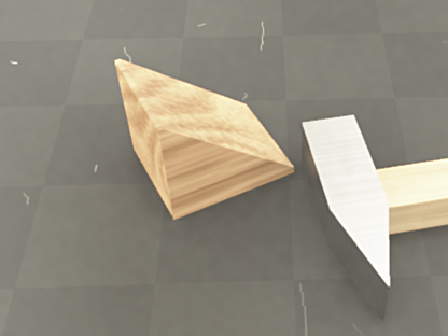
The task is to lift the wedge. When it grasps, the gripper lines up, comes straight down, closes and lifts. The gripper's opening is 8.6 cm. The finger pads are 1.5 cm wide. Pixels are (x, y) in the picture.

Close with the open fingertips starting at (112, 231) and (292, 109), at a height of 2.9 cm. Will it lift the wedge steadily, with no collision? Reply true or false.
false
